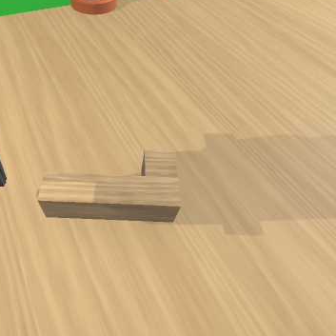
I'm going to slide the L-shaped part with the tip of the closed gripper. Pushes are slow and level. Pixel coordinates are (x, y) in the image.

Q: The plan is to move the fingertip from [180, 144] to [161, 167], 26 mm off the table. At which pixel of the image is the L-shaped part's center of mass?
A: [121, 192]

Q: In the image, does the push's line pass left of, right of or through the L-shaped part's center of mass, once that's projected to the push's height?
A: Right of it

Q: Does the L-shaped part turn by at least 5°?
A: Yes.
